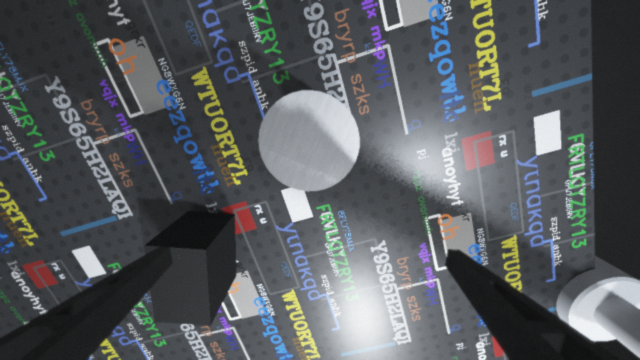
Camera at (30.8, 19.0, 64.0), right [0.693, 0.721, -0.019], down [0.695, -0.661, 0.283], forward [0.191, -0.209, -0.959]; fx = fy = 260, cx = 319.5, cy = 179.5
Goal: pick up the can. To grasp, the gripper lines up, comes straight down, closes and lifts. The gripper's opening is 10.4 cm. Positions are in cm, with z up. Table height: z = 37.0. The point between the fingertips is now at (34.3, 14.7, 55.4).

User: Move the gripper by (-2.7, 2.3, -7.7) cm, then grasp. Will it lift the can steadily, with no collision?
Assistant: Yes

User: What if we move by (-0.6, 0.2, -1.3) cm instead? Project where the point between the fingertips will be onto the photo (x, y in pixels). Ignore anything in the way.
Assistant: (302, 225)

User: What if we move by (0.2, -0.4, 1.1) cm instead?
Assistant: (300, 285)
